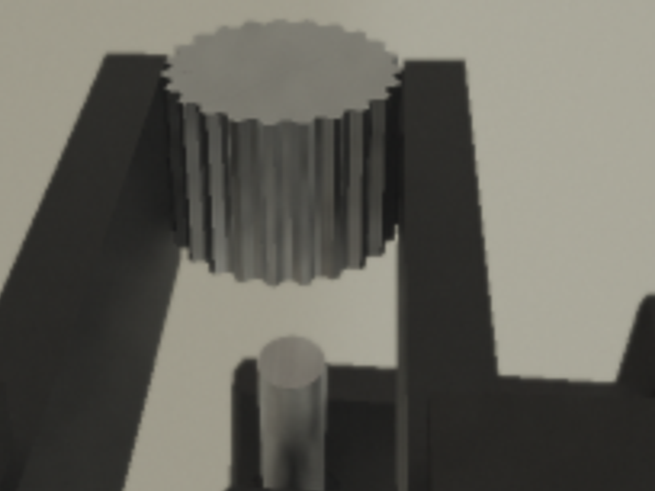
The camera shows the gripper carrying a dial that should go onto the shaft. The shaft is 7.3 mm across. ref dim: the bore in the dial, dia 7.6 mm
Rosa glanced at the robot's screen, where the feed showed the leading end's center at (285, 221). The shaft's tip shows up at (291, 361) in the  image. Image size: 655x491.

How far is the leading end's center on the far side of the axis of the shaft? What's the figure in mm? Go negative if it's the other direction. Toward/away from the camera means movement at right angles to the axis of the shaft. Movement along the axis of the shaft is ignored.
-3.7
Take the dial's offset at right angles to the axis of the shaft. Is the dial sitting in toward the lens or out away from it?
in
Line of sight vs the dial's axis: 58 deg
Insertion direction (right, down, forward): [-0.02, 0.75, 0.66]
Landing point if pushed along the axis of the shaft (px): (288, 388)
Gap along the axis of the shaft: 24.1 mm
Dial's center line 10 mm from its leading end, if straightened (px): (283, 137)
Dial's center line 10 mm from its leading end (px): (283, 125)
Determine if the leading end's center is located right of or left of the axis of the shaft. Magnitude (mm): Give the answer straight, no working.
0.4 mm left
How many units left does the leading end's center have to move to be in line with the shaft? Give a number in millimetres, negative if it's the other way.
-0.4
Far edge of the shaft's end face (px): (290, 335)
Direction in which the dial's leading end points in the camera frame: [-0.01, 0.86, 0.50]
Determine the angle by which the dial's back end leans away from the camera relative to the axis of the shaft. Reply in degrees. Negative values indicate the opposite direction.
11
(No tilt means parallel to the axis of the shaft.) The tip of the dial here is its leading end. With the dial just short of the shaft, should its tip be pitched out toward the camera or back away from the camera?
Back away from the camera
